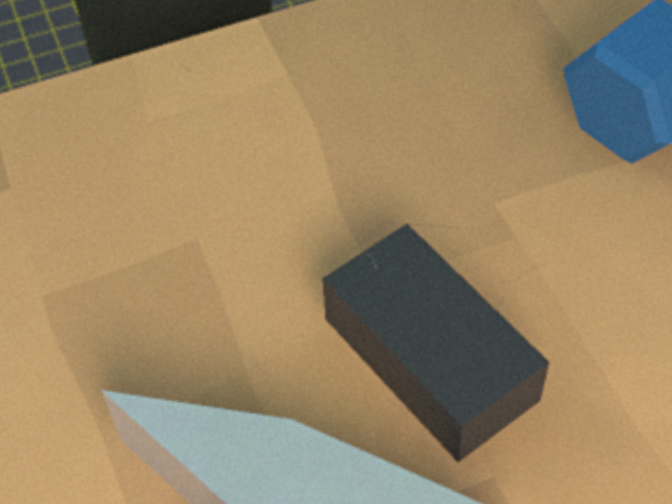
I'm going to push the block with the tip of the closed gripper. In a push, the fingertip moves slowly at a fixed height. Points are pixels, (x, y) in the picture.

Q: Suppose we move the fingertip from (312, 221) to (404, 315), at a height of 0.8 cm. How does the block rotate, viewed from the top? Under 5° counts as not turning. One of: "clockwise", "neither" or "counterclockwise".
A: neither
